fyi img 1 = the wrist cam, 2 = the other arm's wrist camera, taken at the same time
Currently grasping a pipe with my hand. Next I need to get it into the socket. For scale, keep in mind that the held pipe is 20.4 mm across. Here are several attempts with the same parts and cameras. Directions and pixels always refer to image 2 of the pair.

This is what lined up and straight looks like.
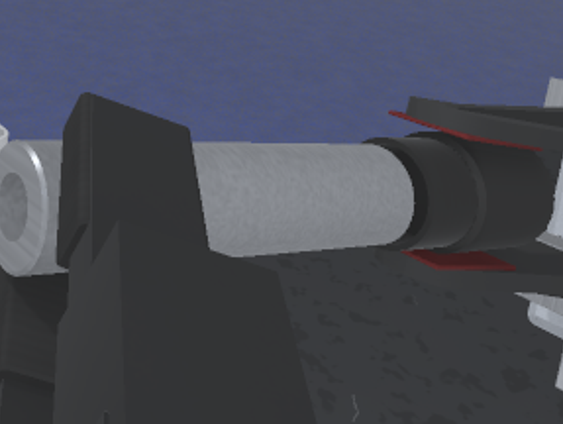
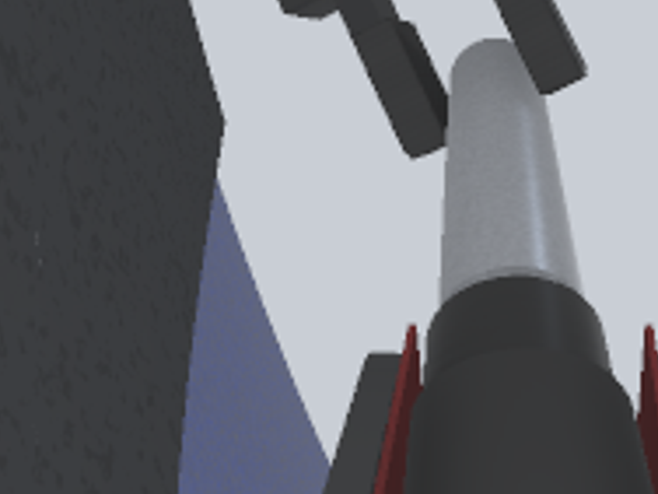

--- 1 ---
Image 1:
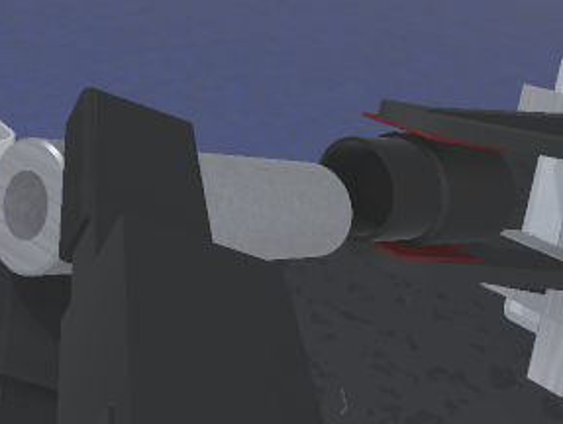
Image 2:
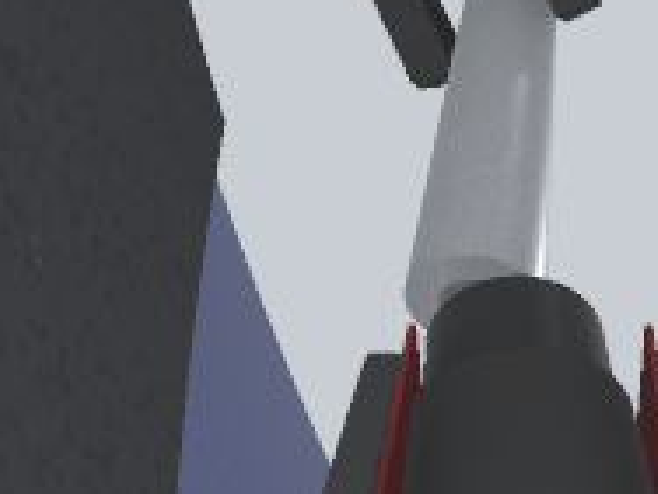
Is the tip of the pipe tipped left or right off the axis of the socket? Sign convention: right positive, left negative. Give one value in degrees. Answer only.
-6
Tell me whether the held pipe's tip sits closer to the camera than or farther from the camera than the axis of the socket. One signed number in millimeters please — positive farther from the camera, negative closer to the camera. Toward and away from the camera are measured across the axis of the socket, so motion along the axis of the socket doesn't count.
2
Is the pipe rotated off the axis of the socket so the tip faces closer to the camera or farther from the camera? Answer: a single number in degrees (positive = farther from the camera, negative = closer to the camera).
12
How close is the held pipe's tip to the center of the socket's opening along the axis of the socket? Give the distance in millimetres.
12 mm

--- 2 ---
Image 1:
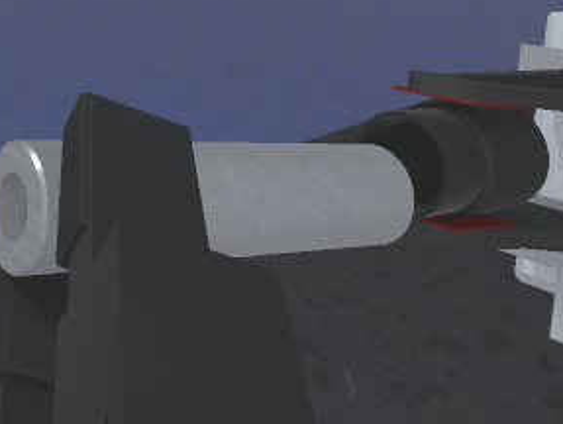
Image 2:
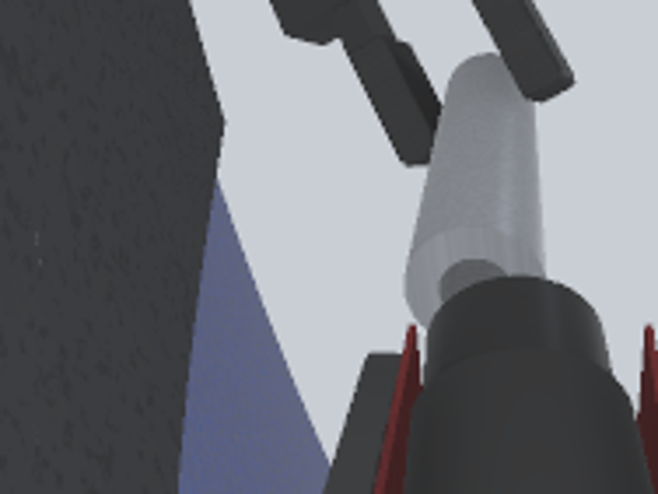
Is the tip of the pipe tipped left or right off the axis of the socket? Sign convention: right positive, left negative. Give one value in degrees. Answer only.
-3
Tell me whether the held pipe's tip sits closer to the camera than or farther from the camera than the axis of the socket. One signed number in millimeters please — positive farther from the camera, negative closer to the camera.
-1
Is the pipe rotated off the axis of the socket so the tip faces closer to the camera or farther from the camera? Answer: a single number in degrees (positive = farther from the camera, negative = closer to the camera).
-5
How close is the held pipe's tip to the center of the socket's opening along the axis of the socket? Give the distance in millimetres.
11 mm

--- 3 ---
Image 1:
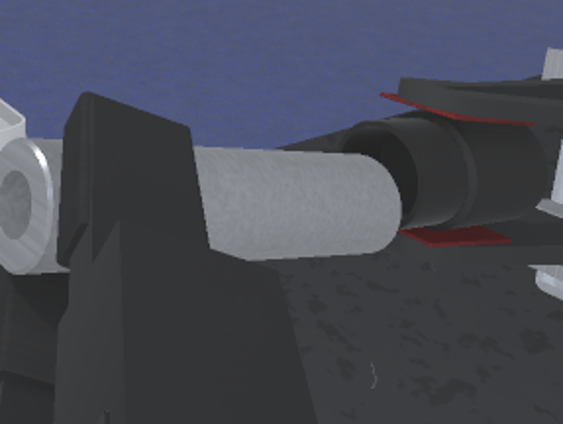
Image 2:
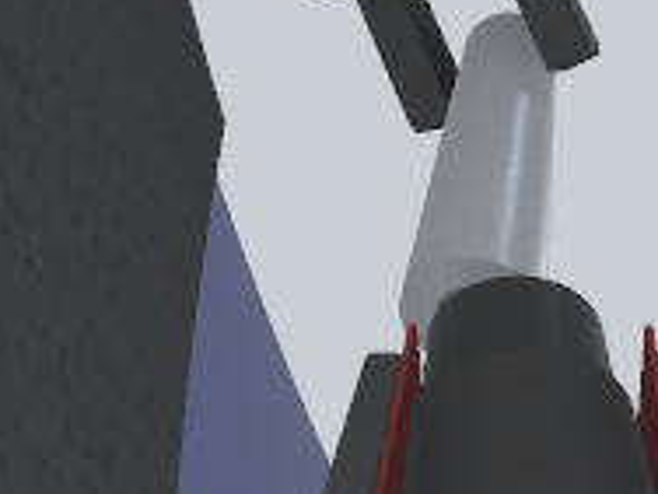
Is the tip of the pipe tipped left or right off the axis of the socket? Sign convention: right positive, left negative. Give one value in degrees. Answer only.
-6
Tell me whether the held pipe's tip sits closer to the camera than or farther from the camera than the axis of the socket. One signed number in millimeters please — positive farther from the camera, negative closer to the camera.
-1
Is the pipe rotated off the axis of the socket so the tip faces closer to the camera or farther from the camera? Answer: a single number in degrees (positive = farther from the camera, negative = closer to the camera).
3
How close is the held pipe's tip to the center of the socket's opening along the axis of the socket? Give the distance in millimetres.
6 mm
